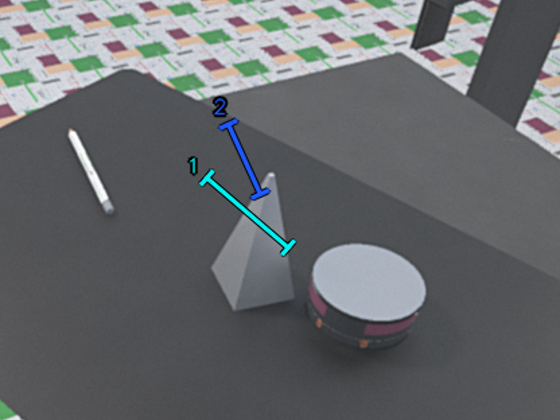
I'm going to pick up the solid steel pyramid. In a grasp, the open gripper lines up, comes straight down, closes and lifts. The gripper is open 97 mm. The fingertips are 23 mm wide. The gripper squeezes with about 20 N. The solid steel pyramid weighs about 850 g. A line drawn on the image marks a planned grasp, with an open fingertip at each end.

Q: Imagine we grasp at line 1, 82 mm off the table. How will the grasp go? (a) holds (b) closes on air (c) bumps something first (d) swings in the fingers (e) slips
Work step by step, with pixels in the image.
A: Open fingertips: (206, 177) and (288, 247)
Way in: clear.
The fingers overlap it by 9 mm from their tips.
They meet a corner or a slope.
That's too steep for friction to hold.
Answer: e
